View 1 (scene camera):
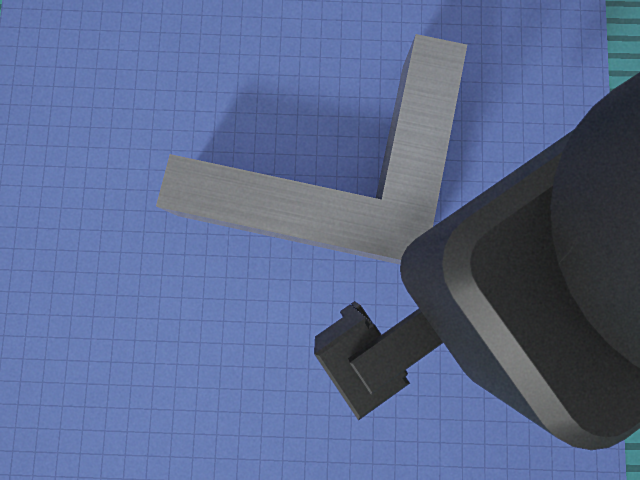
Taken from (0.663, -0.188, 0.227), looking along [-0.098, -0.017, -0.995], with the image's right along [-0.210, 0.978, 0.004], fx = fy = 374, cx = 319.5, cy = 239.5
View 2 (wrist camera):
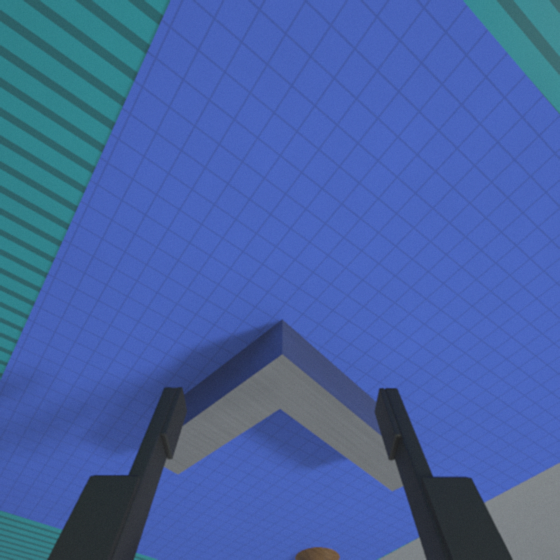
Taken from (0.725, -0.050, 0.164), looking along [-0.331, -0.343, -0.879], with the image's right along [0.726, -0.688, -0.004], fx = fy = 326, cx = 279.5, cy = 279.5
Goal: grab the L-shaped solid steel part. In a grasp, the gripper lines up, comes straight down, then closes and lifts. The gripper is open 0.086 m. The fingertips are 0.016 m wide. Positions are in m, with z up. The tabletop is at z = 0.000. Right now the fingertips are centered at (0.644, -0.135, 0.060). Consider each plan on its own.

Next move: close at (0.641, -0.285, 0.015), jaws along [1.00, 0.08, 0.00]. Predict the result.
It slips out of the fingers as they lift.

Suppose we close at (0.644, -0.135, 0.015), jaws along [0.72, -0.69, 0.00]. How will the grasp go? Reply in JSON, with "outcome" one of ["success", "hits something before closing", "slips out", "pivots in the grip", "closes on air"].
{"outcome": "slips out"}
